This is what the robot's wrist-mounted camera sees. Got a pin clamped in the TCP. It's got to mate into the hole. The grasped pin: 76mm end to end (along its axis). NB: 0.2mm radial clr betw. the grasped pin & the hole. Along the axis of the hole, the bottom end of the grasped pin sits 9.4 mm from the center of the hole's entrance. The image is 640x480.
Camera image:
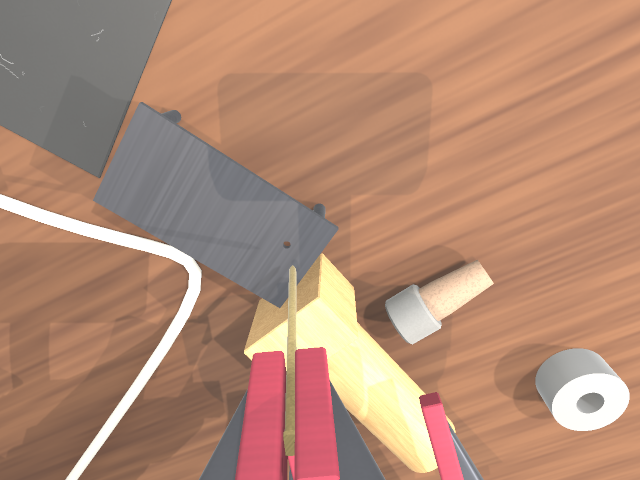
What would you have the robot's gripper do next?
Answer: Swing the pin's tail end 5° left, pivoting on its tip. Move the pin 4 mm left and 3 mm to the near side. Then guide it straight in.
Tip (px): (292, 265)
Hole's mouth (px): (286, 244)
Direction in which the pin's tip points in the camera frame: [-0.05, -0.38, 0.92]
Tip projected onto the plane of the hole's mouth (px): (294, 254)
